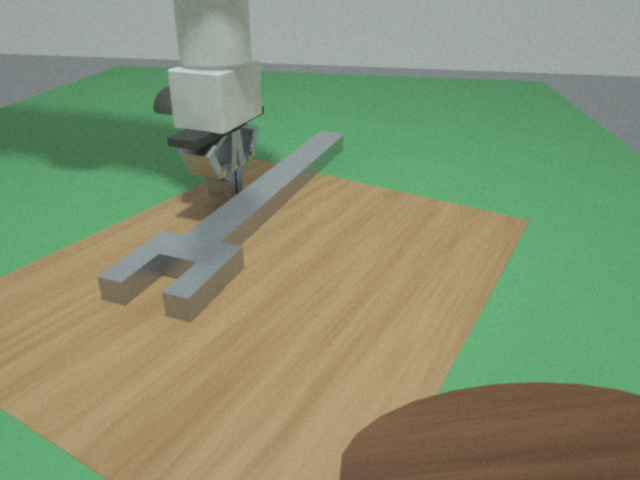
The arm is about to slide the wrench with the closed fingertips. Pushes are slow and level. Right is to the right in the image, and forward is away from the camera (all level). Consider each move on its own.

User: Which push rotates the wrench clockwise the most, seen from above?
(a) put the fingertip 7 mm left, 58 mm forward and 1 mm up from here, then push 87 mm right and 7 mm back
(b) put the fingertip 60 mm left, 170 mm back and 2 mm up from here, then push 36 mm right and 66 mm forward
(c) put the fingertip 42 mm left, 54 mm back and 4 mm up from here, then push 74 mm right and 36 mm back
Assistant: (a)

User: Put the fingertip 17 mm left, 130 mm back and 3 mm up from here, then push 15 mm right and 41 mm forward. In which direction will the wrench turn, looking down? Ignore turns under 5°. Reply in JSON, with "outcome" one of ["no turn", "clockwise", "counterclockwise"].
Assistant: {"outcome": "no turn"}

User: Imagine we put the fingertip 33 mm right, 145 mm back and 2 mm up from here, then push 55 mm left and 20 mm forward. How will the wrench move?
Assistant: It slides, and turns clockwise by about 15° (seen from above).

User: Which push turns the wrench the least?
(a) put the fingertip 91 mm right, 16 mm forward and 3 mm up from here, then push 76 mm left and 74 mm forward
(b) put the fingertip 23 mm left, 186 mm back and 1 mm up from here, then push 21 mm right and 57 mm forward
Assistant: (b)
